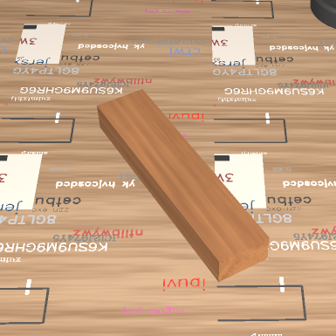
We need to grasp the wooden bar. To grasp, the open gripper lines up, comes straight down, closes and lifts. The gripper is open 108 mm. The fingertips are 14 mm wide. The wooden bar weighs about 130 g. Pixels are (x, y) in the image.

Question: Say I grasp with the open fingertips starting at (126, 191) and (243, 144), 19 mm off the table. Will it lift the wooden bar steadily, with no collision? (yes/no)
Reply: yes
